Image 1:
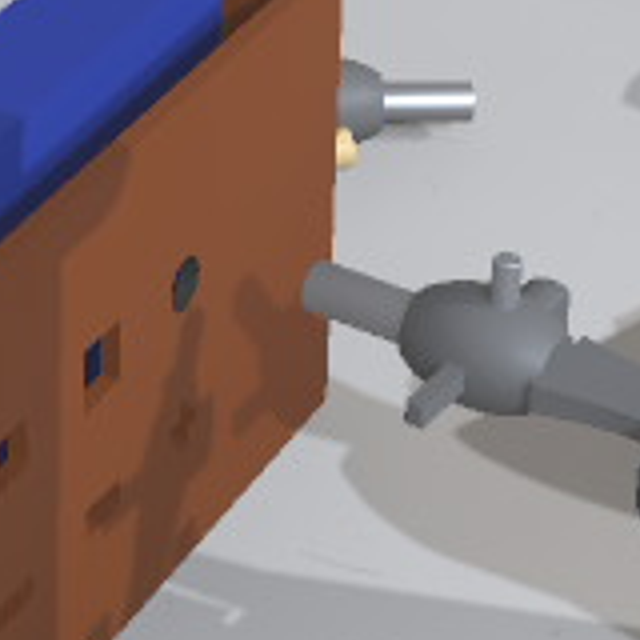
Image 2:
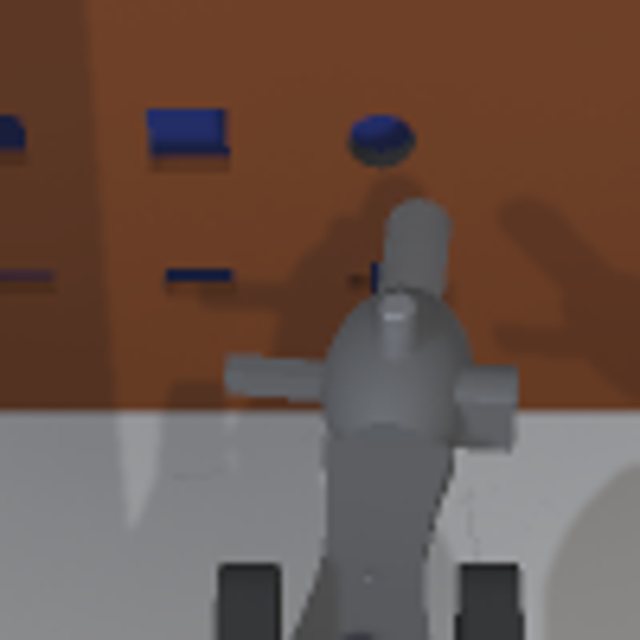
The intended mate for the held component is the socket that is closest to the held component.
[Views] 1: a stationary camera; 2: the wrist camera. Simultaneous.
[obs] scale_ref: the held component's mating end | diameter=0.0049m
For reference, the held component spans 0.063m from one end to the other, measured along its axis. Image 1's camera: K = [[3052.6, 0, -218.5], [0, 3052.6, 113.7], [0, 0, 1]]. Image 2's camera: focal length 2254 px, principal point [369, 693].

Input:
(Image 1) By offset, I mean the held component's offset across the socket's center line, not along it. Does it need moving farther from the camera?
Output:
No.
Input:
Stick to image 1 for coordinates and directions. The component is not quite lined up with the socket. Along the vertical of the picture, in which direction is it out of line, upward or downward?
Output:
Upward
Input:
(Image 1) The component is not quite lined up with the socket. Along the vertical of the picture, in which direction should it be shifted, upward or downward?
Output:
Downward
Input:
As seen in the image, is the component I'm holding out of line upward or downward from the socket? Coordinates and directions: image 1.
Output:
upward
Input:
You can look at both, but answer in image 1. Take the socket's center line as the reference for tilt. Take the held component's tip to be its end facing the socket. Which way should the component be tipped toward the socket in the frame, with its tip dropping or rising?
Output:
dropping
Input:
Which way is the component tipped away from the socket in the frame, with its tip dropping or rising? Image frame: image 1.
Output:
rising
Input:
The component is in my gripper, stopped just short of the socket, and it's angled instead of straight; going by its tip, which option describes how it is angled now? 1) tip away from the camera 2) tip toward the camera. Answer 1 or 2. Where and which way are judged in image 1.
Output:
1
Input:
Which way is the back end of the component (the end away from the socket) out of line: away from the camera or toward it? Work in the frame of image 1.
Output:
Toward it
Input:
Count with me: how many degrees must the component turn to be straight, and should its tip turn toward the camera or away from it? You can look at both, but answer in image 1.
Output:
5 degrees, toward the camera.
